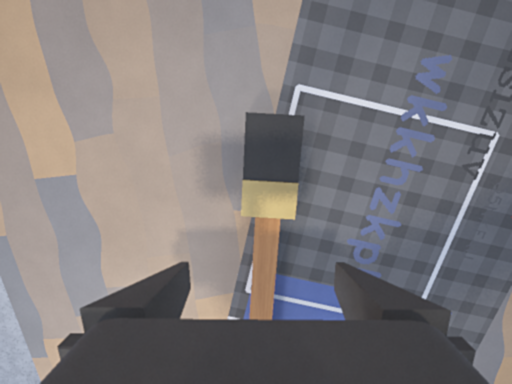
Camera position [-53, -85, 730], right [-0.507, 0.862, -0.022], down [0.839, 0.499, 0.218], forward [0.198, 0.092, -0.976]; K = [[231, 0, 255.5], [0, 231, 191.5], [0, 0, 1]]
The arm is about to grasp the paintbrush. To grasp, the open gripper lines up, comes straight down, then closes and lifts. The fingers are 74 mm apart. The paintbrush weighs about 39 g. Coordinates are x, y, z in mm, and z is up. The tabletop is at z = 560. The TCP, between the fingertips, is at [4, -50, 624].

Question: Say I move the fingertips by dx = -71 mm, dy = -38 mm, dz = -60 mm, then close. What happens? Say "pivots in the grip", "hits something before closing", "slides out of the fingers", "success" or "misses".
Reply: success
